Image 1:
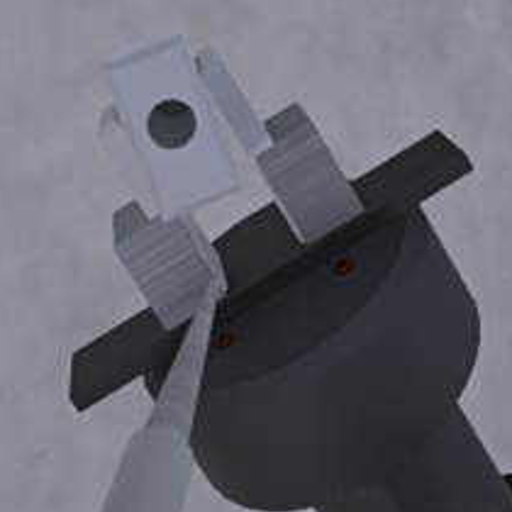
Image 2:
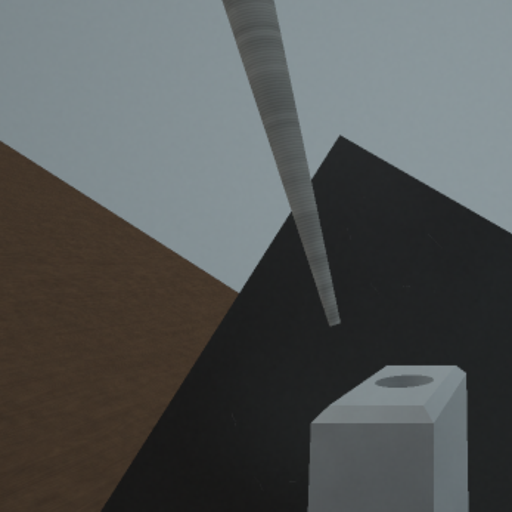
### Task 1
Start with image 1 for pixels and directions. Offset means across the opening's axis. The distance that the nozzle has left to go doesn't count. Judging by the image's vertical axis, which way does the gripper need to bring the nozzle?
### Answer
Up
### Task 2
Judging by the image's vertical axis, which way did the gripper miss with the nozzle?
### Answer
Down
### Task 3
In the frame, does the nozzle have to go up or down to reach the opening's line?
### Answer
It has to go up in the frame.
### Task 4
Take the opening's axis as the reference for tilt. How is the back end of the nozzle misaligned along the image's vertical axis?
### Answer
Tilted down
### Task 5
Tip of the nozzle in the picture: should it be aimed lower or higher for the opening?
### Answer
lower
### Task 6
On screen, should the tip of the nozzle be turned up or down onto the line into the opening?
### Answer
down
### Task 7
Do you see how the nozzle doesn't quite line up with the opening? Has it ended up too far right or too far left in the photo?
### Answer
It's ended up too far right.
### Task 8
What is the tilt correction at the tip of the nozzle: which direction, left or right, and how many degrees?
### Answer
Left, 12°
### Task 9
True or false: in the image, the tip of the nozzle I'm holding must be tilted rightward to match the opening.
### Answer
False
